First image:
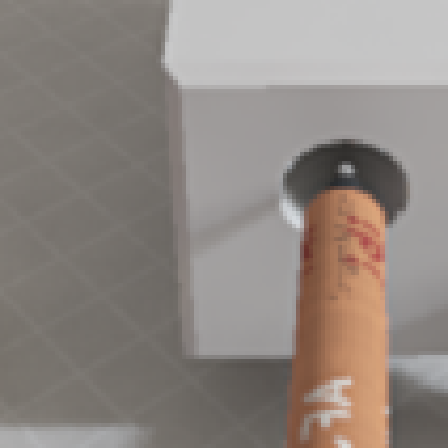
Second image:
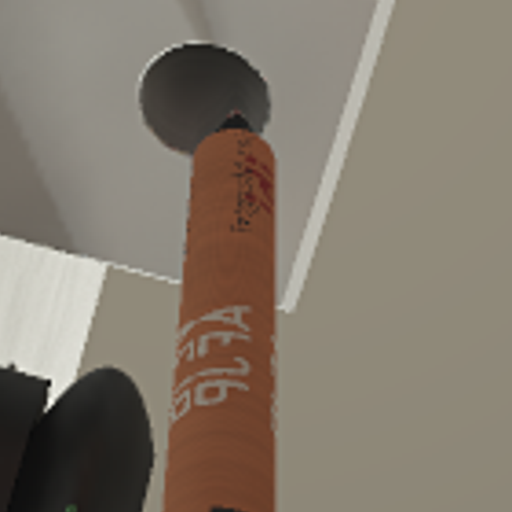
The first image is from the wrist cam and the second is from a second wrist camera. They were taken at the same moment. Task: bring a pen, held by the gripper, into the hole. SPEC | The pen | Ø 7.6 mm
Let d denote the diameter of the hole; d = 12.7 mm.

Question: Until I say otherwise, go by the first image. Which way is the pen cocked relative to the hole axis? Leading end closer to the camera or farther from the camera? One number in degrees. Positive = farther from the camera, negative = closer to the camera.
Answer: 5
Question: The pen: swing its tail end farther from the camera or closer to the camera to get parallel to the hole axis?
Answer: farther
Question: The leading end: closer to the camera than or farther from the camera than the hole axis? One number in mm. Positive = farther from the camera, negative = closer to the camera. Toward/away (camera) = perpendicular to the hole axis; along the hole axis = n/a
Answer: -3.3
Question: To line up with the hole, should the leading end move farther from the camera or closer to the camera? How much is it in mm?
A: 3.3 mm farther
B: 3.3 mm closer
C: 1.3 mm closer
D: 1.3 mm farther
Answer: A
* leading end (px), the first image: [345, 167]
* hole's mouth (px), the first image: [344, 192]
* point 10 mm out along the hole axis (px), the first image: [347, 260]
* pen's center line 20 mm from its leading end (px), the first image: [341, 296]
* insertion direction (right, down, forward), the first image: [-0.01, -0.54, 0.84]
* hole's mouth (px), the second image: [203, 102]
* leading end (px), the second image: [236, 112]
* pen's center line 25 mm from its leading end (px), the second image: [229, 267]
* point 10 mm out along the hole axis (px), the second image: [188, 160]
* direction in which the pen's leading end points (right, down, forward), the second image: [0.05, -0.37, 0.93]
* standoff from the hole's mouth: 0.2 mm
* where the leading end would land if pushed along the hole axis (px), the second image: [236, 111]
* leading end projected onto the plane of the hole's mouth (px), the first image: [345, 166]
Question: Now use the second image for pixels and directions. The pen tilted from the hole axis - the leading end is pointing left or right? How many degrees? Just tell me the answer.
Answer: 5° left
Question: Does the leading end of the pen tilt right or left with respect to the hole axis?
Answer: left
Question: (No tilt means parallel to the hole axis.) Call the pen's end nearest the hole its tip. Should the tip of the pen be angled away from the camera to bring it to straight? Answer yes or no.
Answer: no
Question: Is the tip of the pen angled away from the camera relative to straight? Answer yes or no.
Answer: yes
